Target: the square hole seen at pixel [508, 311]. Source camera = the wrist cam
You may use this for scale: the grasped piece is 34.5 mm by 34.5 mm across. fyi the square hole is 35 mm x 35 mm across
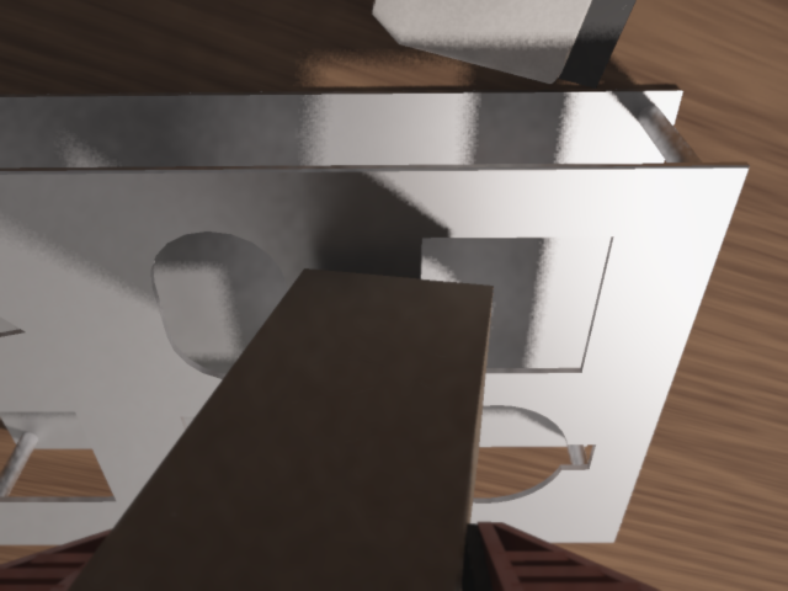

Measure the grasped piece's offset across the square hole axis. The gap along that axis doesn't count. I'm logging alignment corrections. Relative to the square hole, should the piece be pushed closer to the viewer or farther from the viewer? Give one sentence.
It should be pushed closer to the viewer.
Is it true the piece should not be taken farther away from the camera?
Yes
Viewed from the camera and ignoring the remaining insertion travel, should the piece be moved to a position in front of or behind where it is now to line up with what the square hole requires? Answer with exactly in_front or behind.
in_front
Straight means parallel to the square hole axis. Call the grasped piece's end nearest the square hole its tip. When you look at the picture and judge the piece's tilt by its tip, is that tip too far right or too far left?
The tip is too far right.
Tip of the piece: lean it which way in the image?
Left
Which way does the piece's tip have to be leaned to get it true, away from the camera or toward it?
Toward
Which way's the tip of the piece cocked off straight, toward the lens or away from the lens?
Away
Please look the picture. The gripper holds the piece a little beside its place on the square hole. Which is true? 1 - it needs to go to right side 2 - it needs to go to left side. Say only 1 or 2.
1
